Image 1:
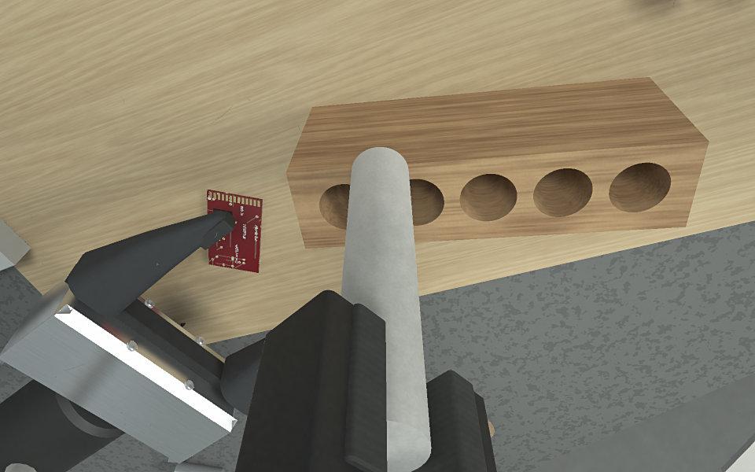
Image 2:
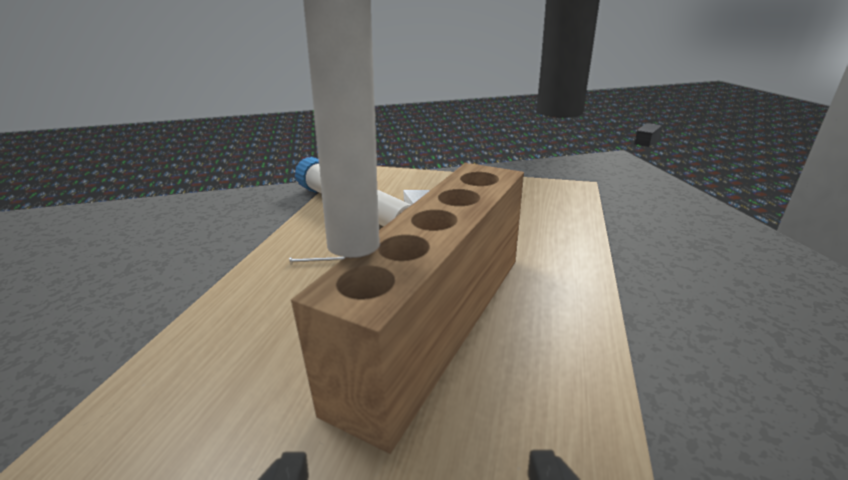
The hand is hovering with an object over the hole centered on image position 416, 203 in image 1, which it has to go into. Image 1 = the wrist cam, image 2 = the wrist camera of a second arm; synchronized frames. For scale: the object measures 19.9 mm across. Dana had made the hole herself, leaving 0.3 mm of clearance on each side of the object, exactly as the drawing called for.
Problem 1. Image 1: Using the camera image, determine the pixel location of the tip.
(380, 172)
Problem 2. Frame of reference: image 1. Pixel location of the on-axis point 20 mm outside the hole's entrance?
(415, 235)
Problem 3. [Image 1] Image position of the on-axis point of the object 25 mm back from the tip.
(379, 213)
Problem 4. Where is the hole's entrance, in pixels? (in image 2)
(403, 247)
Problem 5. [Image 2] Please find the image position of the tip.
(353, 244)
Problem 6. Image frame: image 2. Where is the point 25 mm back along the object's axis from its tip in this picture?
(349, 182)
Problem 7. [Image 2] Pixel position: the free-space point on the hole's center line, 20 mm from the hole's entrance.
(401, 200)
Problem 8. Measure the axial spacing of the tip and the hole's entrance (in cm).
0.32
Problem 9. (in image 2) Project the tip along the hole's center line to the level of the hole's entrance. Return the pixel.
(354, 251)
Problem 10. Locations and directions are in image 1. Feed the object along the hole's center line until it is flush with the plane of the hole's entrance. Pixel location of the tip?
(380, 168)
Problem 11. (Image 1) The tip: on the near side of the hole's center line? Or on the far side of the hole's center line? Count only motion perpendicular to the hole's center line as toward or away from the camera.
near side
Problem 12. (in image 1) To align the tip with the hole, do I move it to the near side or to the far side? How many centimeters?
1.37 cm to the far side
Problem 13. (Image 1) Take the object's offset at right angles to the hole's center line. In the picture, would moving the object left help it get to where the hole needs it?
No
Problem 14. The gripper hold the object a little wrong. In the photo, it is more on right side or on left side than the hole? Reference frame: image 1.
Left side
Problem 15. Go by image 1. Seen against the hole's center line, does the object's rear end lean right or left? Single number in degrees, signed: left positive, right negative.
-4
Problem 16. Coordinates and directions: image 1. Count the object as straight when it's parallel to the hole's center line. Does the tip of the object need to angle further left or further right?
Further right
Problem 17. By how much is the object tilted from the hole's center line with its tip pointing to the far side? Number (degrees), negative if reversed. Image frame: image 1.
0
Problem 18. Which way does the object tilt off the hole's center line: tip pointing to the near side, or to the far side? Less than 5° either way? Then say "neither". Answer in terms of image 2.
neither
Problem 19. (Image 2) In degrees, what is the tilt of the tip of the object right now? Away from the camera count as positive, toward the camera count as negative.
-2°
